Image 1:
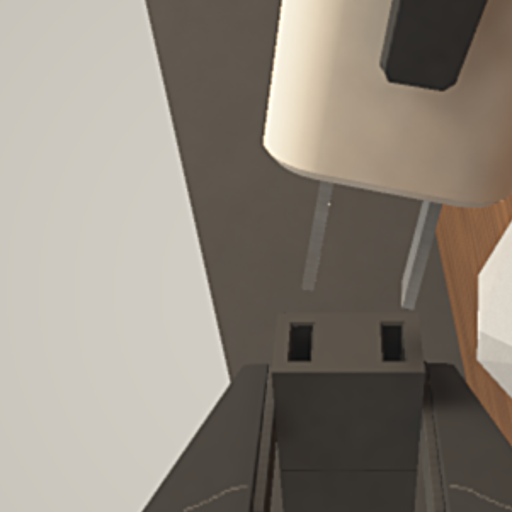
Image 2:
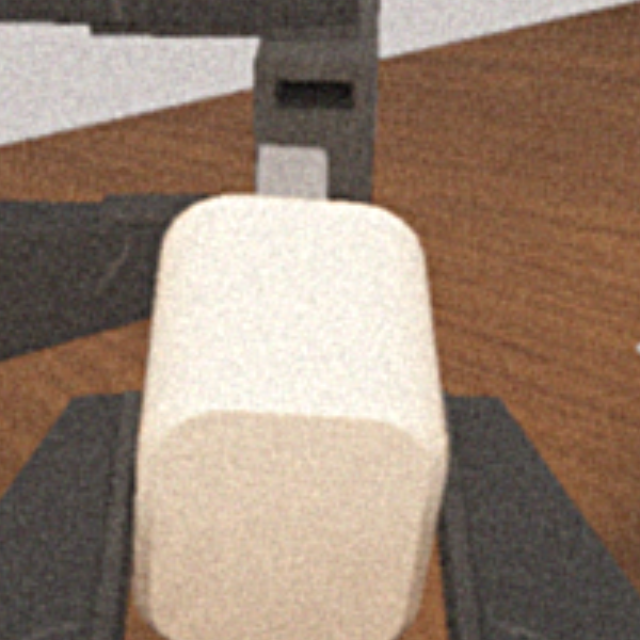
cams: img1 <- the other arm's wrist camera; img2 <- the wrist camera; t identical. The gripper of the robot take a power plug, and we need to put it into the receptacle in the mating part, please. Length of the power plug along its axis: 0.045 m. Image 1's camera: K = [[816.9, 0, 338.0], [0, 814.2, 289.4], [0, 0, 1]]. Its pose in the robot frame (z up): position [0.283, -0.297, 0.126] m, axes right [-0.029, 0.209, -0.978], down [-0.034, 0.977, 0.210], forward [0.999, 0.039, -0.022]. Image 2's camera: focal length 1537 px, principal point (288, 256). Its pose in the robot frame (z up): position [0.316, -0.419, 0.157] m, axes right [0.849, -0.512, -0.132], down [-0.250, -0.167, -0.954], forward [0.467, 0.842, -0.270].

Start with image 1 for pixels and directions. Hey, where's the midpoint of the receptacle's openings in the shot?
(347, 341)
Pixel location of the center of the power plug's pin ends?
(358, 287)
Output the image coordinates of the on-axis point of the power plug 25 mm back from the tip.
(400, 103)
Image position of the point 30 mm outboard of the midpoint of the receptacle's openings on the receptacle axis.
(346, 146)
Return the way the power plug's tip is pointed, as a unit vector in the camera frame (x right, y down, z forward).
[-0.17, 0.82, 0.55]
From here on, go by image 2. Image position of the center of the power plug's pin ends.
(285, 207)
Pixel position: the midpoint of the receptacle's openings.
(313, 155)
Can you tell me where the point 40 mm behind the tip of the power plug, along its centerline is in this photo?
(285, 496)
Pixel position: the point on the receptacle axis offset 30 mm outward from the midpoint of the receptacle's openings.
(294, 279)
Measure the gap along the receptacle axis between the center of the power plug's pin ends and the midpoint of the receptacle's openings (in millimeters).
10.9 mm
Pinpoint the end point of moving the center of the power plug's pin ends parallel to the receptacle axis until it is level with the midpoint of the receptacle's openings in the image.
(293, 167)
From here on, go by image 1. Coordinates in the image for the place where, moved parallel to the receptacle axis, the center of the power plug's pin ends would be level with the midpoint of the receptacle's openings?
(358, 351)
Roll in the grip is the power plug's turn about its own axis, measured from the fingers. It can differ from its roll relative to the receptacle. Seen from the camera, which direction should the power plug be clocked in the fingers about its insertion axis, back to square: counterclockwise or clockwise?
counterclockwise
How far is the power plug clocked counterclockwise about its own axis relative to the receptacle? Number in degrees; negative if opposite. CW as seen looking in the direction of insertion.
-5
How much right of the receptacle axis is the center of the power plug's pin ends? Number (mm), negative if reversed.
+1.4
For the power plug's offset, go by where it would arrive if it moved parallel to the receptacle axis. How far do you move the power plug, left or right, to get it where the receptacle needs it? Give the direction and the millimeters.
1.4 mm left
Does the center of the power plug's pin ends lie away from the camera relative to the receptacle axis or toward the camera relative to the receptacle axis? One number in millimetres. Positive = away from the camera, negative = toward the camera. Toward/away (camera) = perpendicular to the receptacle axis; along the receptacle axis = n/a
-2.0
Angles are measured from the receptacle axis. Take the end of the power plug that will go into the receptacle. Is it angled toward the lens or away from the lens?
Toward the lens
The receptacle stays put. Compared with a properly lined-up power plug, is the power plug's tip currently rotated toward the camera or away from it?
The tip is rotated 4° toward the camera.
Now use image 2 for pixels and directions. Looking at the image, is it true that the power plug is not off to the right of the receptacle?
Yes
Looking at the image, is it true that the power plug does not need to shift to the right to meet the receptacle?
No
